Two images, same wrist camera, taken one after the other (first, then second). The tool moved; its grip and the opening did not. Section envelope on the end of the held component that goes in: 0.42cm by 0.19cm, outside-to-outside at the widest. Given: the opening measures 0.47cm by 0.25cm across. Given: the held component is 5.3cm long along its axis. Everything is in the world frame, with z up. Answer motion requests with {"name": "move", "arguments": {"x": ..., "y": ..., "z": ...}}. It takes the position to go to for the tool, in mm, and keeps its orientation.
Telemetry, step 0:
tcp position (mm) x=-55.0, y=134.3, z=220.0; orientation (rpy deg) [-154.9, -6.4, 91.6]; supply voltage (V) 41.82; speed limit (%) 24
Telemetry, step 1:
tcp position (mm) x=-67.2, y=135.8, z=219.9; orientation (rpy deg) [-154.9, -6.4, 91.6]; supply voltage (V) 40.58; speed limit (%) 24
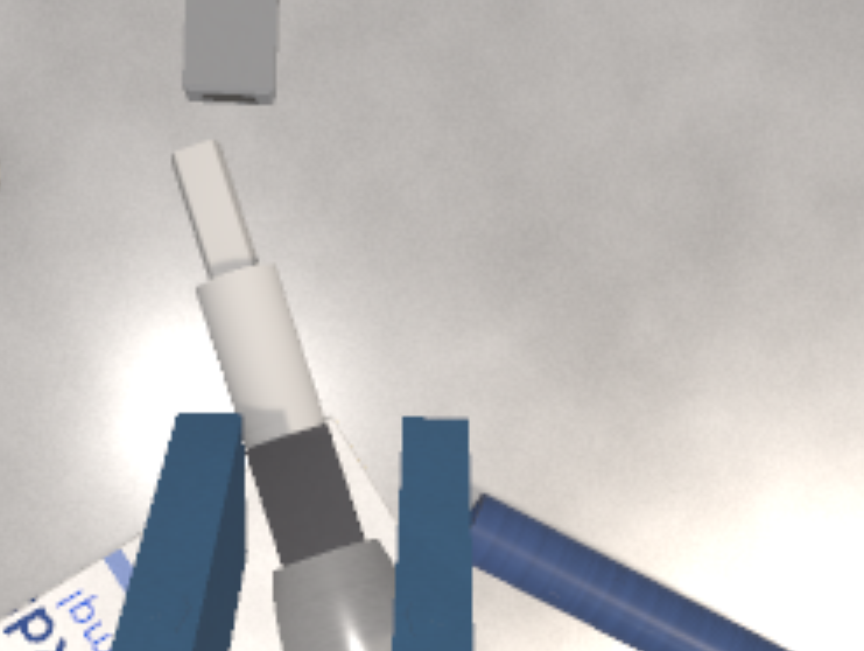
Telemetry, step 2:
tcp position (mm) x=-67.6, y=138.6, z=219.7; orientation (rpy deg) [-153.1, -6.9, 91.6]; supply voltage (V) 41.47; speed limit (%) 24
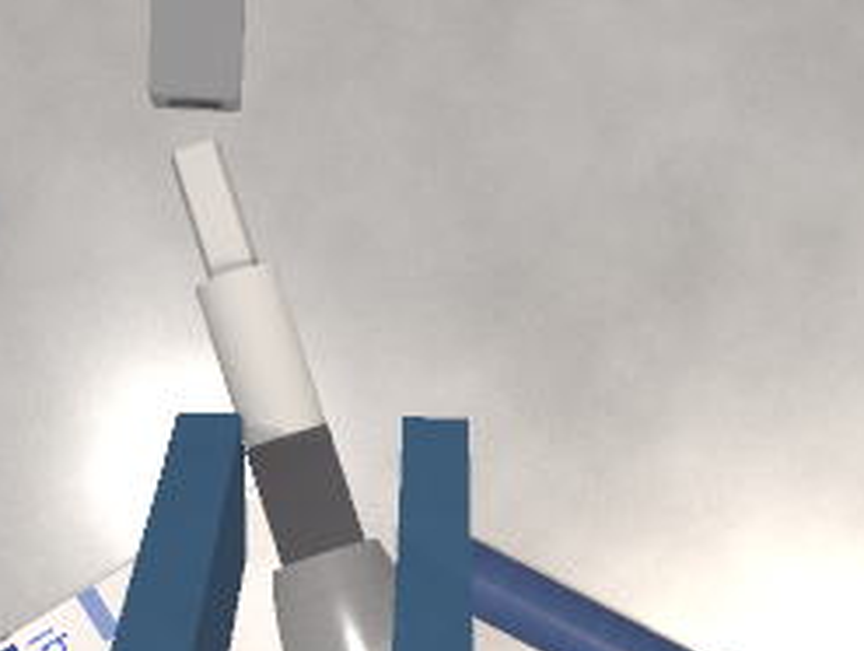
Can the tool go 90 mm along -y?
{"name": "move", "arguments": {"x": -67.6, "y": 48.6, "z": 219.7}}
